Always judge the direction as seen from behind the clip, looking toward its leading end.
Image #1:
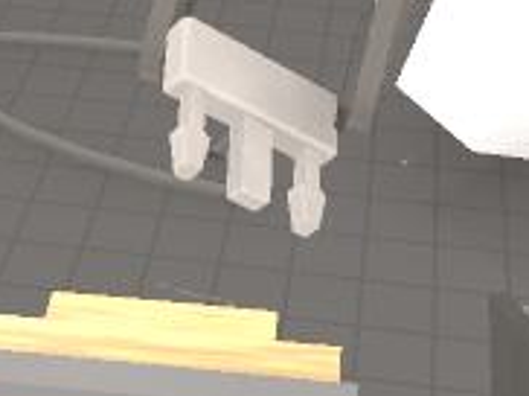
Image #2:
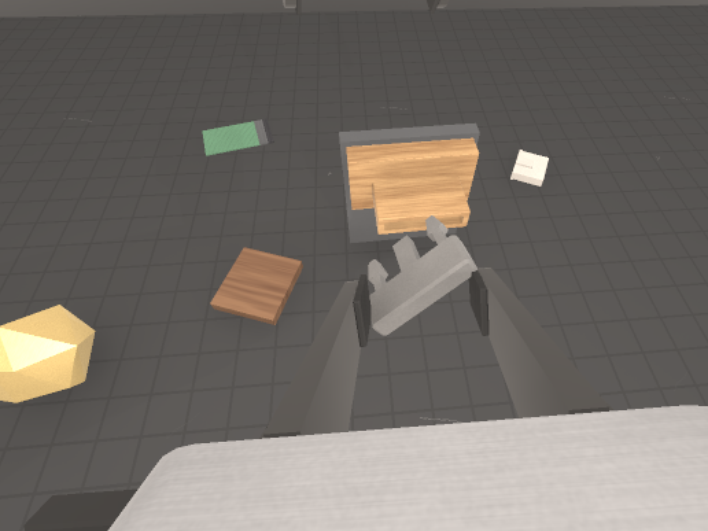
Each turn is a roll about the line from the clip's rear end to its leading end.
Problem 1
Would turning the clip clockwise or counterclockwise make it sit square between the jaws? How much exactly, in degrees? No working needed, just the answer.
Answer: clockwise, 31 degrees
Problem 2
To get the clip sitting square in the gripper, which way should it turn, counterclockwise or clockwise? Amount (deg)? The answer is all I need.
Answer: clockwise, 31 degrees
